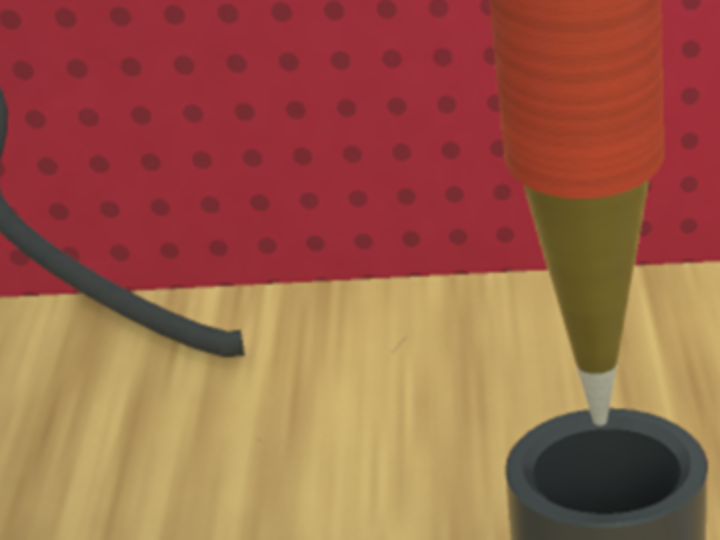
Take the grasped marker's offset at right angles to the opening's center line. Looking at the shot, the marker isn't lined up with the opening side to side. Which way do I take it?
Right
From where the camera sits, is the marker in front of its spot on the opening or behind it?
behind
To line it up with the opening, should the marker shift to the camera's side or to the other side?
the camera's side
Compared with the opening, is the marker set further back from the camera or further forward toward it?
Further back
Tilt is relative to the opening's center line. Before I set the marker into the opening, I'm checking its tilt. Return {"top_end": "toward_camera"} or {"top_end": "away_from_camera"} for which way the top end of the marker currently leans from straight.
{"top_end": "toward_camera"}
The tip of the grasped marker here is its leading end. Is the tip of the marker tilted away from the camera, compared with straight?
Yes
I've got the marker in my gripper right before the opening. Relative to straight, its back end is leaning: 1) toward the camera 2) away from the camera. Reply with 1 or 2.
1
